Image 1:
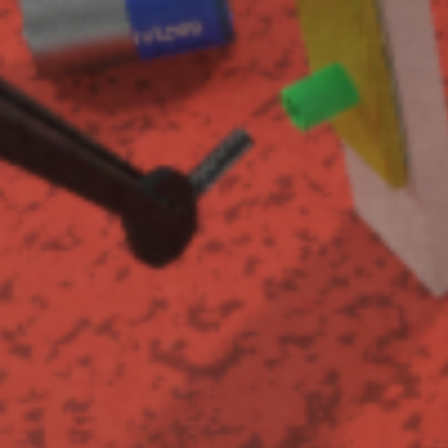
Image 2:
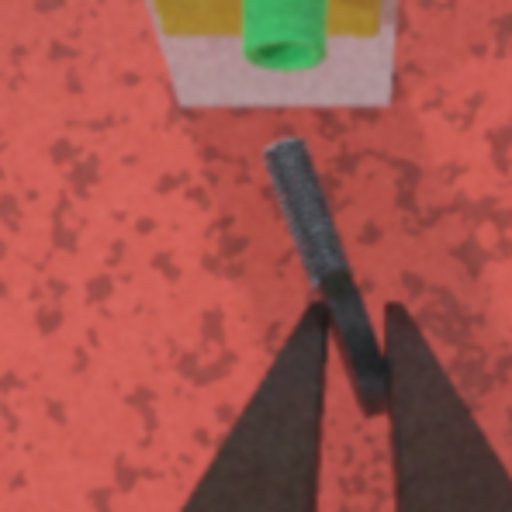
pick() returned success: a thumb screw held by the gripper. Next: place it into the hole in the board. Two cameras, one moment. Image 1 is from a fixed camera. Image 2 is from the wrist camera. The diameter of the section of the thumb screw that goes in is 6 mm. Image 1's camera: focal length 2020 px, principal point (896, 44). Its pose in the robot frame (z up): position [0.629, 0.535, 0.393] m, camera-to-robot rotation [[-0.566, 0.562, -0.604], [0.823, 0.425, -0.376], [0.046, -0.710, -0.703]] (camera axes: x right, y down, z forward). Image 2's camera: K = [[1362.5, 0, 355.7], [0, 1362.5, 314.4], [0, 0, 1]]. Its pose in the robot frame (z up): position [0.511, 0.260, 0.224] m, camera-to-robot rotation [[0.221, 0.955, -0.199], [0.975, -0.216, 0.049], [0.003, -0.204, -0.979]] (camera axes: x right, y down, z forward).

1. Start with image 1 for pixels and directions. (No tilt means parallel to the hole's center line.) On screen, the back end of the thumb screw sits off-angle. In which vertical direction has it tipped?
Down

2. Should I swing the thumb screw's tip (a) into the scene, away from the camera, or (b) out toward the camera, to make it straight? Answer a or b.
b

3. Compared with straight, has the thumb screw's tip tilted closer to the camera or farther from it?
Farther from the camera.

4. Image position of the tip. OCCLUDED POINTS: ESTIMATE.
(244, 136)

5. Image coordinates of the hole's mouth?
(292, 111)

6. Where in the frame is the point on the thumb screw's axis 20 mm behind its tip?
(181, 198)

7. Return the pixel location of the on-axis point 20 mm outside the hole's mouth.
(209, 155)

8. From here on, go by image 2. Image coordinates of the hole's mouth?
(284, 56)

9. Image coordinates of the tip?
(283, 146)

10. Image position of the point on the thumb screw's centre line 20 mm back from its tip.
(339, 299)

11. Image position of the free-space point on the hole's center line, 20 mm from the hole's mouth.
(282, 213)

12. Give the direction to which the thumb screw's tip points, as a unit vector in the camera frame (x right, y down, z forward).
[-0.34, -0.92, 0.17]

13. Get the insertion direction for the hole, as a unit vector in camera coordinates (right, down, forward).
[0.00, -0.98, 0.20]

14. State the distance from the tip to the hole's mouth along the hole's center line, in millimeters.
12 mm

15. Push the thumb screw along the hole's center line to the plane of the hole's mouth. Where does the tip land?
(284, 56)

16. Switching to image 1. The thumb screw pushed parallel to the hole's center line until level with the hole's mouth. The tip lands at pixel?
(292, 111)
